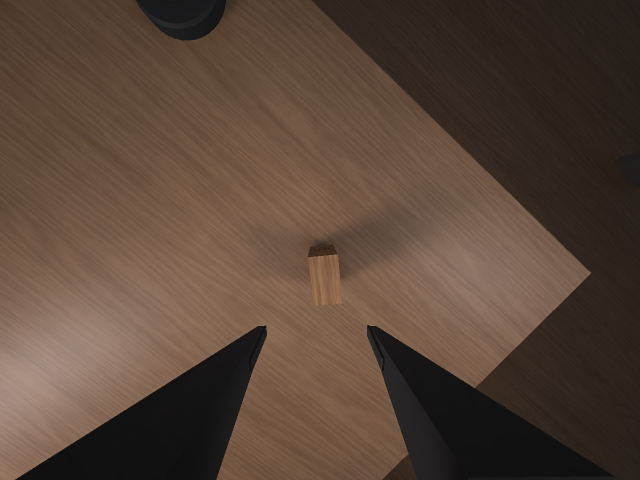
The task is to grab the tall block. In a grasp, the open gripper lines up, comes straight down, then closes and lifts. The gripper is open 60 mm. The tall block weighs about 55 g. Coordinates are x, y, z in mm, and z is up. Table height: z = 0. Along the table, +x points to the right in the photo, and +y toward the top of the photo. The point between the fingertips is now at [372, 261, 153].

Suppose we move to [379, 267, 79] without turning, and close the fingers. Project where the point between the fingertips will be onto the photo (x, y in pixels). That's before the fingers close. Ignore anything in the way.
[325, 283]

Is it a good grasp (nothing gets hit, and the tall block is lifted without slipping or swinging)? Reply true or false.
false

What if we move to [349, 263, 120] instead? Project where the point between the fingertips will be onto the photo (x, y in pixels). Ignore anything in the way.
[285, 306]

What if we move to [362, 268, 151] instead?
[300, 317]

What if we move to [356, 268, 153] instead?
[290, 318]

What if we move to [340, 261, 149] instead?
[264, 328]
